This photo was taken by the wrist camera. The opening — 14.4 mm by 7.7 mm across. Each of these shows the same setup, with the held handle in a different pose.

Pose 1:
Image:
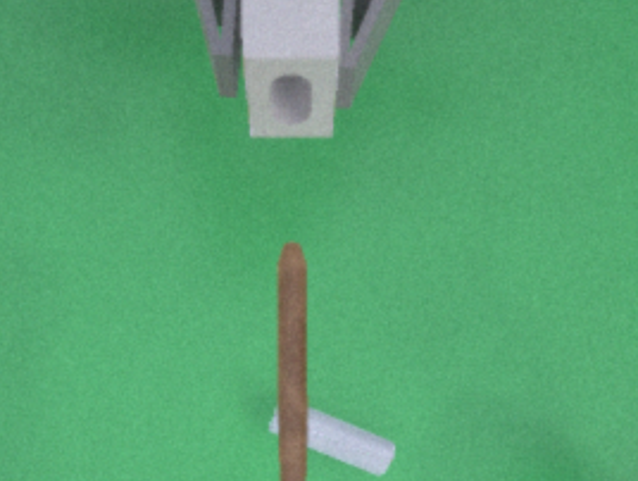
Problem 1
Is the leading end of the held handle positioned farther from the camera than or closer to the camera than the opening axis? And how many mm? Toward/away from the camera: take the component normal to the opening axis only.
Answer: 0.0 mm
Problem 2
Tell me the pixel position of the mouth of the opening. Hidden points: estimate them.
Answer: (291, 101)

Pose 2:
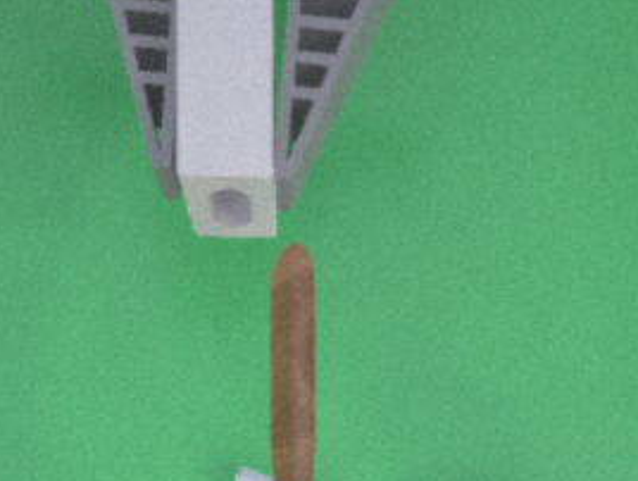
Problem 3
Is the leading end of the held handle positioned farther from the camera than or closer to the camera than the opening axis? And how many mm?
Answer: Closer, 2.8 mm
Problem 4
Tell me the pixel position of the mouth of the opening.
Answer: (231, 209)

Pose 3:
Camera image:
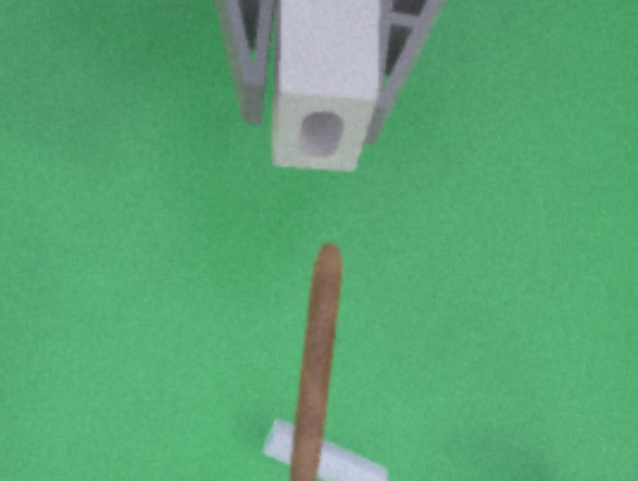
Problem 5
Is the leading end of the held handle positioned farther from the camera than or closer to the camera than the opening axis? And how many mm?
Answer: Farther, 1.1 mm
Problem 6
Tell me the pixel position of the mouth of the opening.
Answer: (320, 135)

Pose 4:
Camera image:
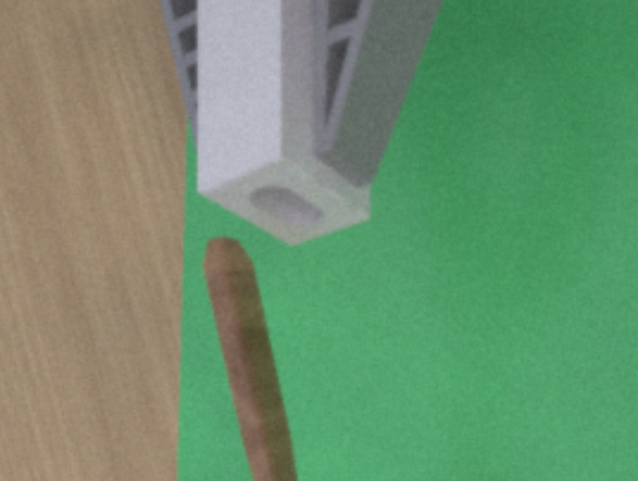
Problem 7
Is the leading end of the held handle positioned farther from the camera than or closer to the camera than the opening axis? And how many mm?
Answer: Farther, 8.2 mm
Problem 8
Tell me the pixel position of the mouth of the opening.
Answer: (287, 207)

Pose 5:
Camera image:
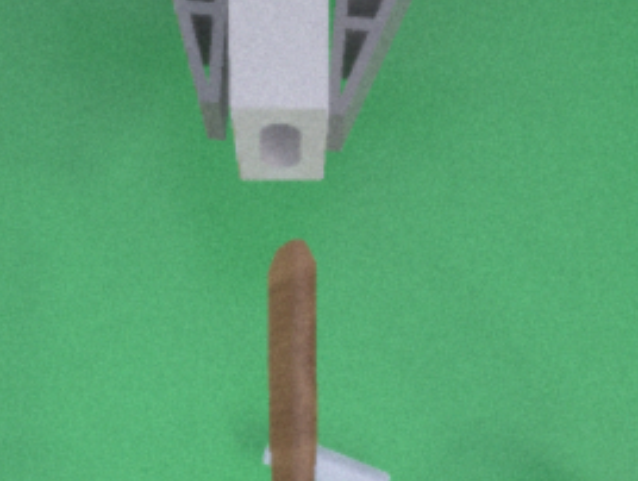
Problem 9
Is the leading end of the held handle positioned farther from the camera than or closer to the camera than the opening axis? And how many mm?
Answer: 0.0 mm
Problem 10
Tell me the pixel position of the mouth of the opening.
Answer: (280, 147)

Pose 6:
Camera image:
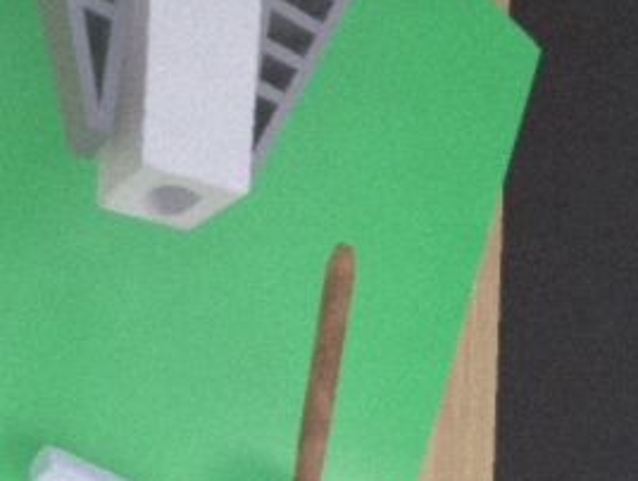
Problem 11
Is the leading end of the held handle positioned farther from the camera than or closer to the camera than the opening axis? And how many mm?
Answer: Farther, 14.6 mm
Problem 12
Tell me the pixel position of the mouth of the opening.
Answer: (168, 201)

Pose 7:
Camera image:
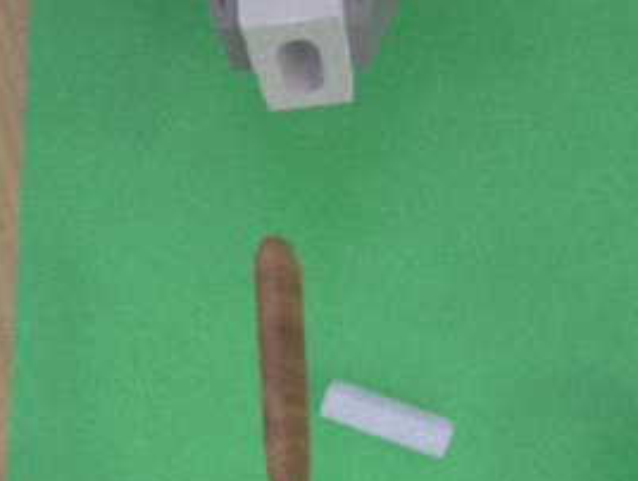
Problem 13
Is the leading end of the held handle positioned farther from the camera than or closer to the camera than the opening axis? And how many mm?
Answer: Farther, 1.9 mm
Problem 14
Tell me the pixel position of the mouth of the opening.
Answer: (301, 68)
